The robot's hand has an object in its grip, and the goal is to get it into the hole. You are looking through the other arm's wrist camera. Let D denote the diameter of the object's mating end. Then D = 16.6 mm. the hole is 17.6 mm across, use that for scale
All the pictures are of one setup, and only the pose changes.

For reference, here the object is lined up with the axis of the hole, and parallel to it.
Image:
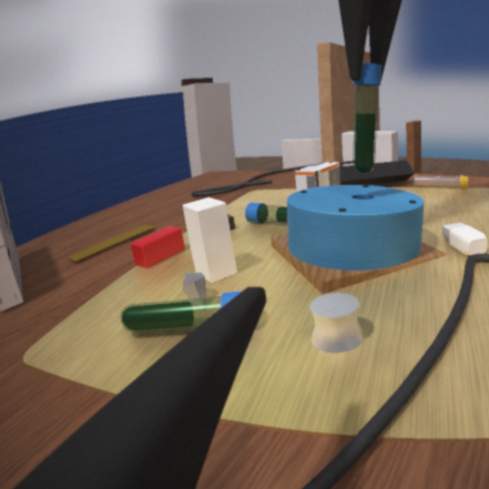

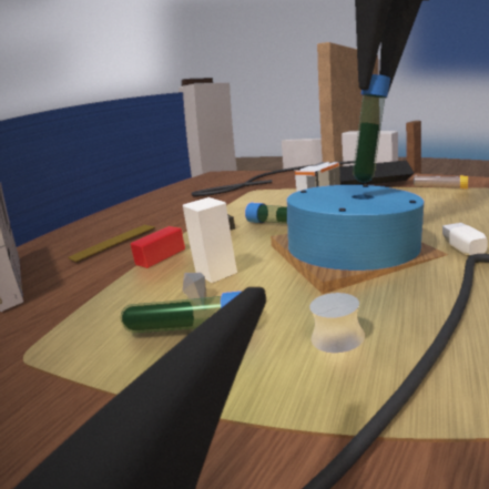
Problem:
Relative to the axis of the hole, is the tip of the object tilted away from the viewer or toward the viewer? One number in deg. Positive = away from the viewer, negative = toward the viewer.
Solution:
-4.0
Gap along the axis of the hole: 10.8 mm

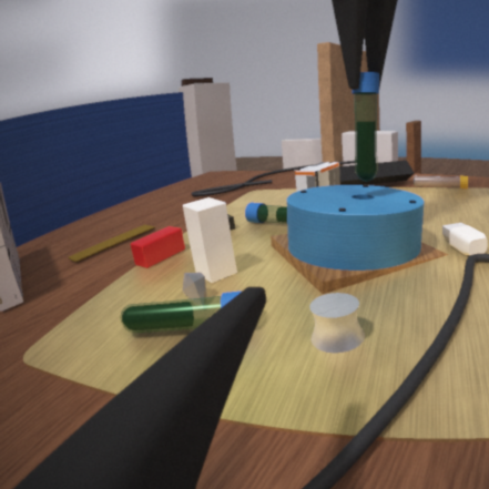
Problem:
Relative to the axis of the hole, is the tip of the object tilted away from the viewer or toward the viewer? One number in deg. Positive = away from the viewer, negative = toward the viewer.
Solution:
-3.5
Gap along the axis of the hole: 12.0 mm

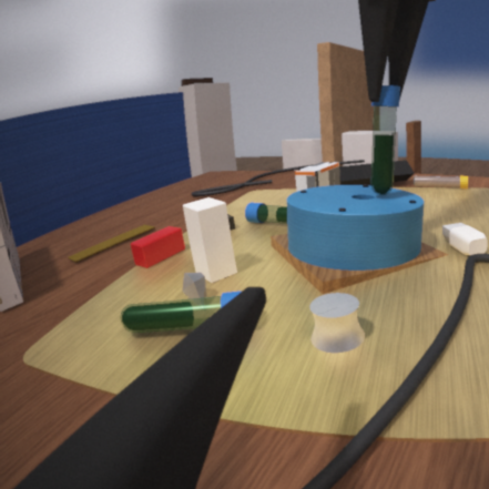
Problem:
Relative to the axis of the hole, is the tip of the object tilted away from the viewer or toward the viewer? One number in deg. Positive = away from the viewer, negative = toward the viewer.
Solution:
0.0
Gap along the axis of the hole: 2.4 mm

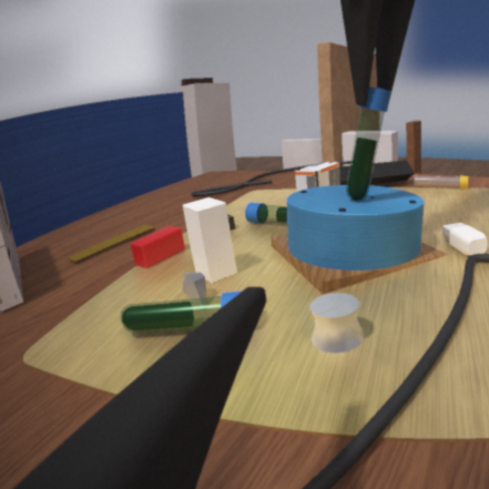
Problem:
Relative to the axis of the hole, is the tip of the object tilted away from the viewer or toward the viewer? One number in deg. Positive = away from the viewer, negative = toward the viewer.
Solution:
0.9
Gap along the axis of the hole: 0.4 mm

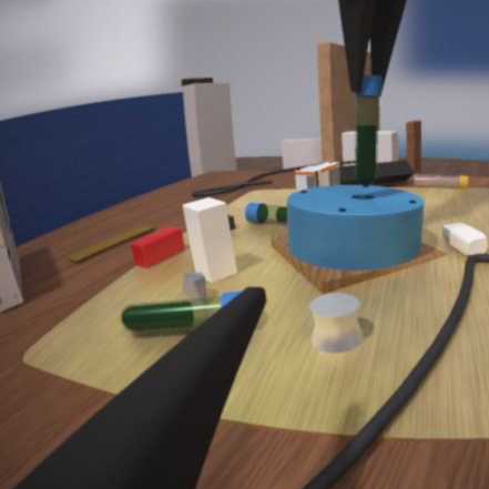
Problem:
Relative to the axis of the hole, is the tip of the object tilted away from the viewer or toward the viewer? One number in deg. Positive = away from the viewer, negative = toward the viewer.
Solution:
-1.5
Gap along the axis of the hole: 9.4 mm

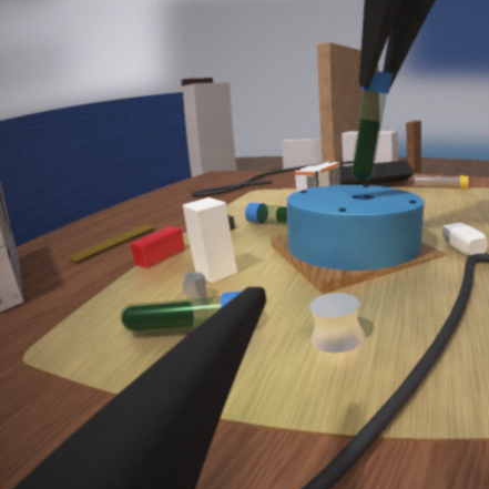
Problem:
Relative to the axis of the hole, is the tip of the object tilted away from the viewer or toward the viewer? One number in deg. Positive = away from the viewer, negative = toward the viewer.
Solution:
4.1
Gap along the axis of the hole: 13.2 mm

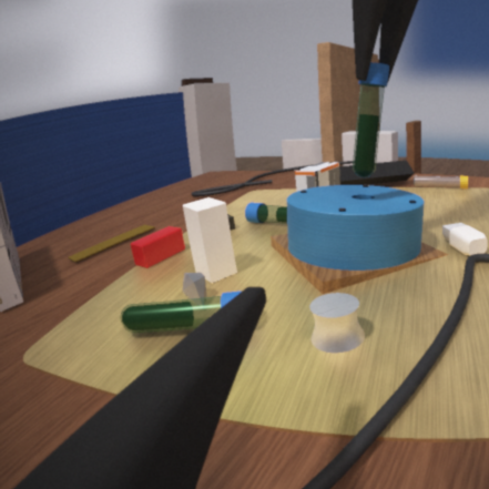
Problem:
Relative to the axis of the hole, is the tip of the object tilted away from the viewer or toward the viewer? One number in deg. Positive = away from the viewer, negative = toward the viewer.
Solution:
-1.9
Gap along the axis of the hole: 17.1 mm
